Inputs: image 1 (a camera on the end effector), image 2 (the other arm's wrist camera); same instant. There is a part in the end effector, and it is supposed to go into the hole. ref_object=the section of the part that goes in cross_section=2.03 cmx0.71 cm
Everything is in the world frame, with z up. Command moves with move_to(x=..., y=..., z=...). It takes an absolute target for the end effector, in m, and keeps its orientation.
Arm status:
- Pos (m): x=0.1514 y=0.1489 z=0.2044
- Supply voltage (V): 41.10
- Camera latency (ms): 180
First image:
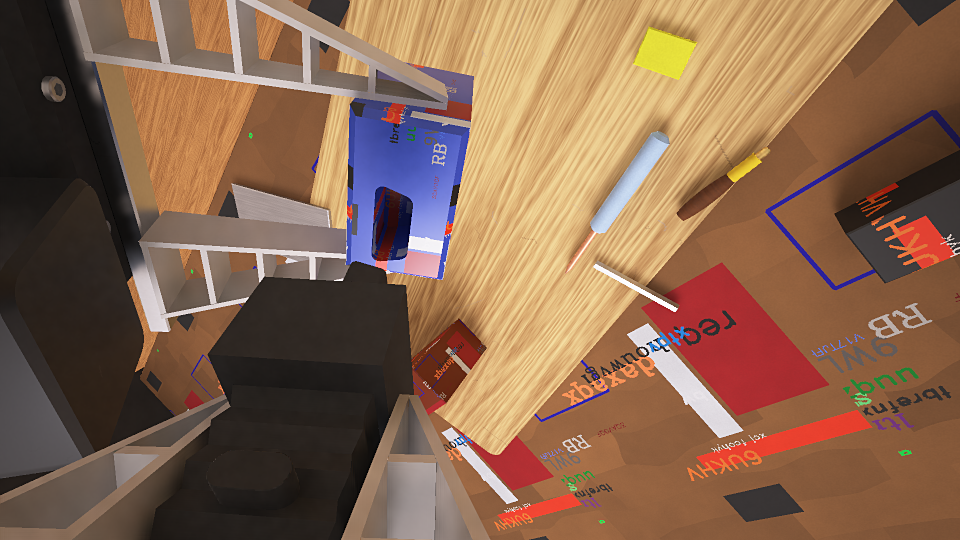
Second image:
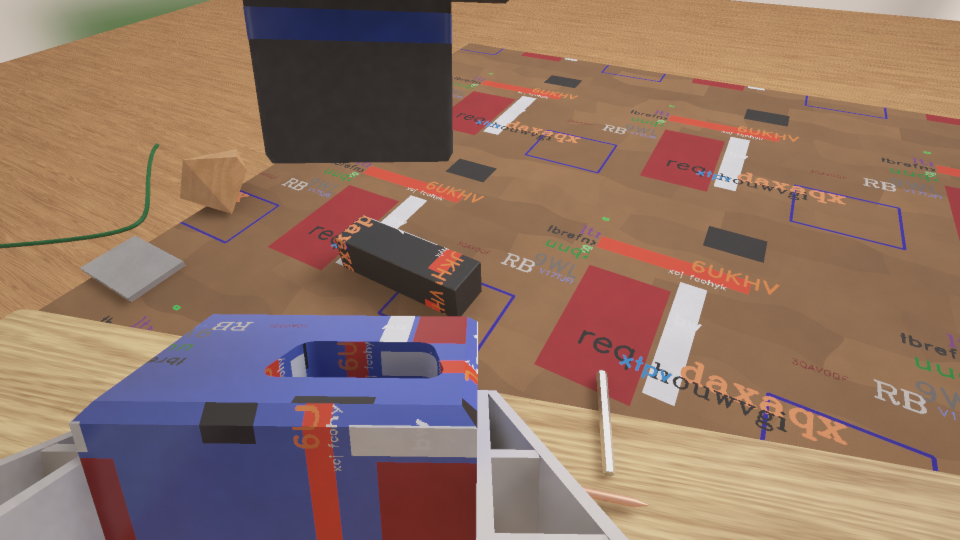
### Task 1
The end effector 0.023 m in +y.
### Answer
move_to(x=0.1514, y=0.1719, z=0.2044)
